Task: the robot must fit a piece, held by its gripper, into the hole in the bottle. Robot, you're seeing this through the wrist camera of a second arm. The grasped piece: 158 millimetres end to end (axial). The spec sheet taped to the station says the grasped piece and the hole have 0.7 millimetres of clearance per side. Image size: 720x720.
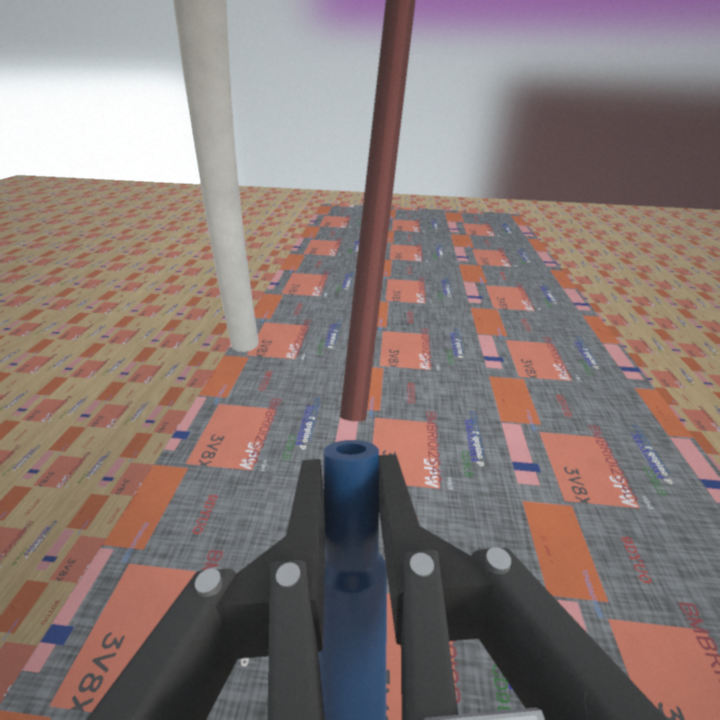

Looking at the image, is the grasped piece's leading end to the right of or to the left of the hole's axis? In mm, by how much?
right, 0.5 mm
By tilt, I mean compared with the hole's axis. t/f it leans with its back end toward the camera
false
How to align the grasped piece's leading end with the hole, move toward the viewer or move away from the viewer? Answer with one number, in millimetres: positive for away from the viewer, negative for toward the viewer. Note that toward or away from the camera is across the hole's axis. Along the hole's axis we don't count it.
3.6
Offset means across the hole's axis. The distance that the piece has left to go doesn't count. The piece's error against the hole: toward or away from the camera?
Toward
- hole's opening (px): (351, 448)
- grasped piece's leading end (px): (352, 417)
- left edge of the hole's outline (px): (335, 449)
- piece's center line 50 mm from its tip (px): (375, 221)
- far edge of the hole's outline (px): (351, 443)
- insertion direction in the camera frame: [0.00, 0.99, 0.14]
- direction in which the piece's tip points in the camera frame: [-0.11, 0.99, 0.10]
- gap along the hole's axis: 9.9 mm
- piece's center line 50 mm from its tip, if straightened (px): (351, 218)
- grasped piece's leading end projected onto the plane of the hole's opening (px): (353, 453)
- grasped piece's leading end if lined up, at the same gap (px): (351, 414)
